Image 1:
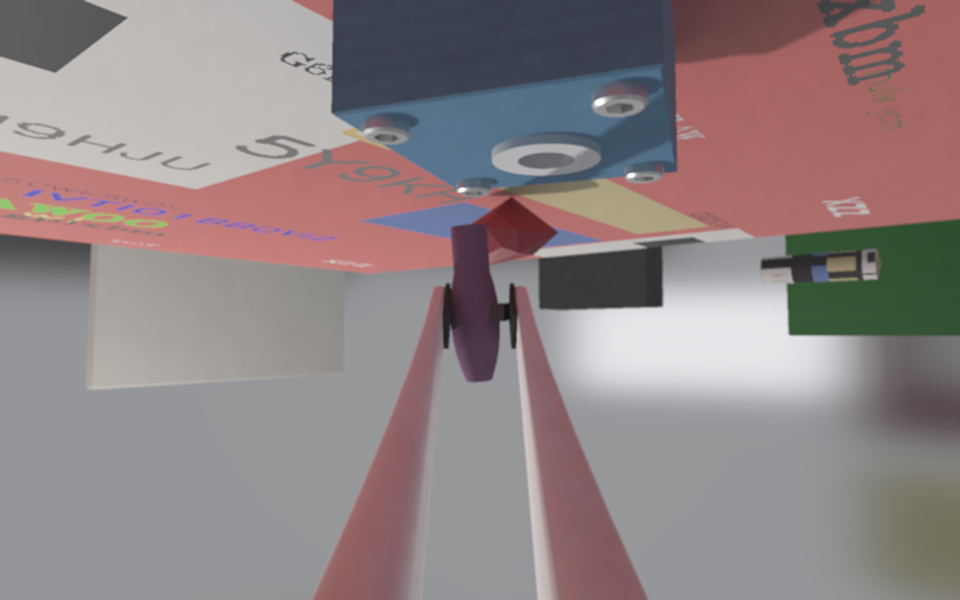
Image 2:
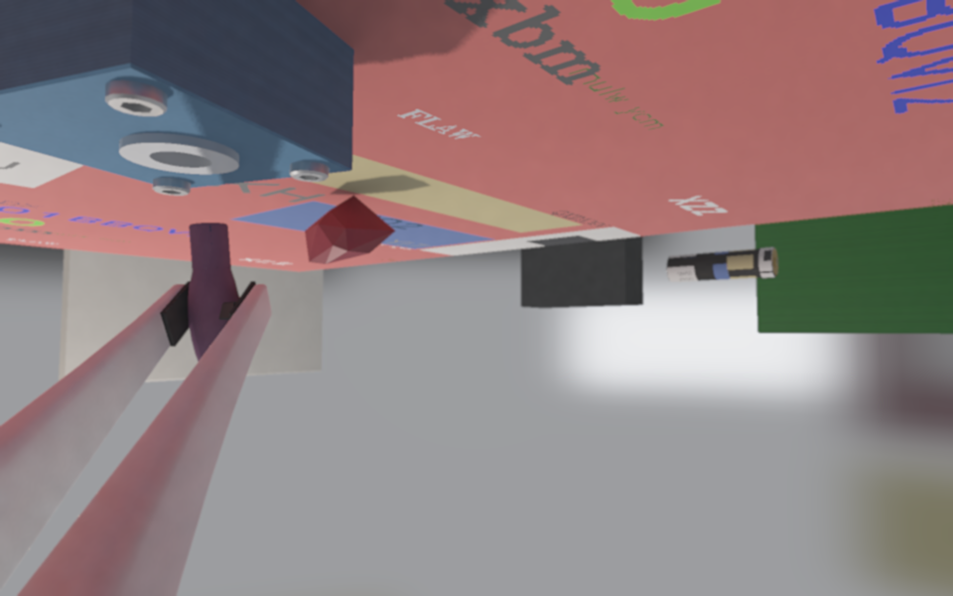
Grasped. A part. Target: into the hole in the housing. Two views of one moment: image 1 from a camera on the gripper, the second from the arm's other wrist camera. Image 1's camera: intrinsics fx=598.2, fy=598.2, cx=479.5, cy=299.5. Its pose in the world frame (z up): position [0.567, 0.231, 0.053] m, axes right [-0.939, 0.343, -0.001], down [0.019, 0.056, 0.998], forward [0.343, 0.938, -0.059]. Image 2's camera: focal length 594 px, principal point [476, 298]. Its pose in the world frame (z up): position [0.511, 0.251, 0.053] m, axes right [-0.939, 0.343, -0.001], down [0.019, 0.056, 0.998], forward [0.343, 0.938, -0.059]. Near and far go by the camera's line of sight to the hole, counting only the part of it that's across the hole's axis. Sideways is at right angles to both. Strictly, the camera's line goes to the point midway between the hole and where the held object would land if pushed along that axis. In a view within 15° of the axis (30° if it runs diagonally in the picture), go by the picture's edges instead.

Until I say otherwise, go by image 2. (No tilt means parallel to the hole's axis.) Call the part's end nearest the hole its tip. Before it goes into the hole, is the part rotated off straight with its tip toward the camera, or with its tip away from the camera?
It's rotated with its tip toward the camera.
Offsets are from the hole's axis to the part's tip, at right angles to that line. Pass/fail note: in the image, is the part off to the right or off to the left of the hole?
Off to the right
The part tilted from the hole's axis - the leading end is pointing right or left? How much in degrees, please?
left, 5°
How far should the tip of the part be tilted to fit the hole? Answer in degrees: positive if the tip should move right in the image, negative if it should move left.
+5°
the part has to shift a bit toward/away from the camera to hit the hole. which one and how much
toward, 41.7 mm
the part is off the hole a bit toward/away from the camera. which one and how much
away, 41.7 mm
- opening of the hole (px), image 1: [545, 161]
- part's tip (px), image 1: [468, 226]
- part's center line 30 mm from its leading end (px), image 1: [477, 356]
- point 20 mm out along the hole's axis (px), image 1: [546, 282]
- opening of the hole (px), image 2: [181, 159]
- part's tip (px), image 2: [208, 224]
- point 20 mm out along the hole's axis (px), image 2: [177, 281]
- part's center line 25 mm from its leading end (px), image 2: [216, 332]
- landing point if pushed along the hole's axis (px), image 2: [208, 209]
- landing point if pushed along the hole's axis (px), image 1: [468, 211]
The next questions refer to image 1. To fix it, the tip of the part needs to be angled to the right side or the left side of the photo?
It needs to be angled to the right side.
